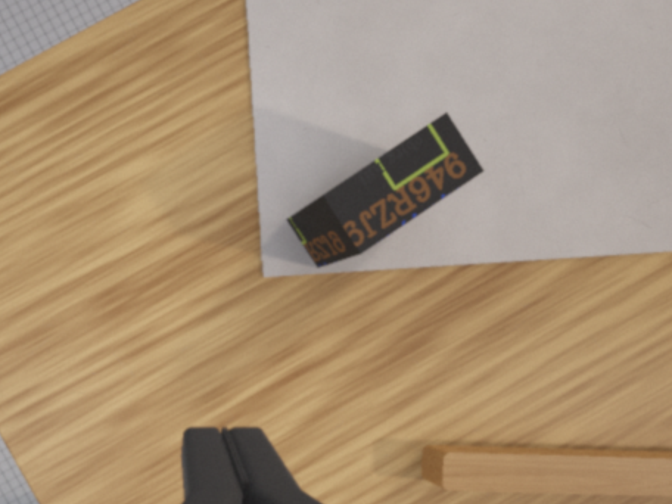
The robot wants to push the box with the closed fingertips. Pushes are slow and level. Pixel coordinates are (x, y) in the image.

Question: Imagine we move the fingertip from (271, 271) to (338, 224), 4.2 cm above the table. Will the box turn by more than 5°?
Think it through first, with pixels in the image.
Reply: In the image, it goes mostly right.
The center of mass is at (376, 197). Projected to the push's height, it's at (389, 190).
The push's line passes through the center of mass.
Pushing right, through the center of mass, slides it with almost no turn.
Answer: No
